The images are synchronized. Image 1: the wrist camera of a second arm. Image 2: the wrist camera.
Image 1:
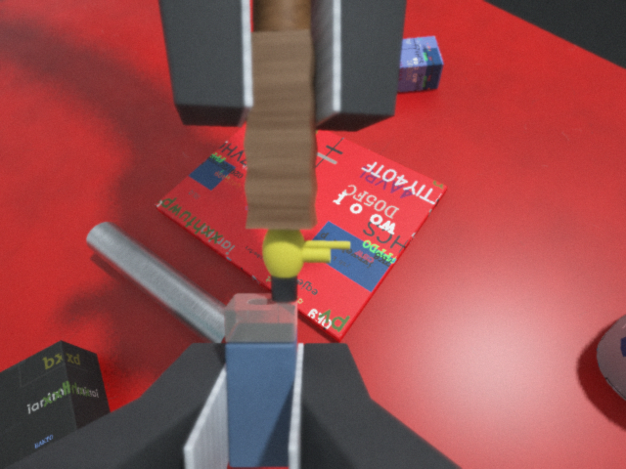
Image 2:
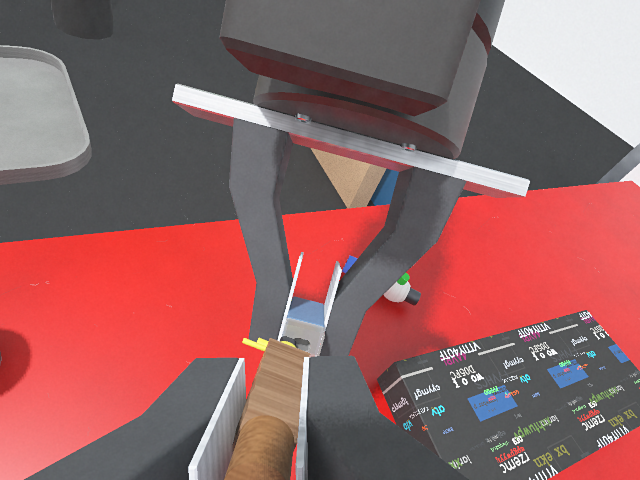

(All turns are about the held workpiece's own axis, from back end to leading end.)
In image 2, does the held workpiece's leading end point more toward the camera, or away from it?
away
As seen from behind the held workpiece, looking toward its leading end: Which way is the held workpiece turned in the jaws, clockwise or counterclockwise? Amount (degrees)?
23° clockwise
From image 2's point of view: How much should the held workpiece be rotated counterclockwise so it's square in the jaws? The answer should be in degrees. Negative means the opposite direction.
23
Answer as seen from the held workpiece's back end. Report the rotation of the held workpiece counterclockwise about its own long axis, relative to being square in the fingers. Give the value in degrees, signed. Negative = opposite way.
-23
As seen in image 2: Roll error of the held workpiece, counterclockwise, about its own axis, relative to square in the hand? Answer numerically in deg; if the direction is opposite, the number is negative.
-23
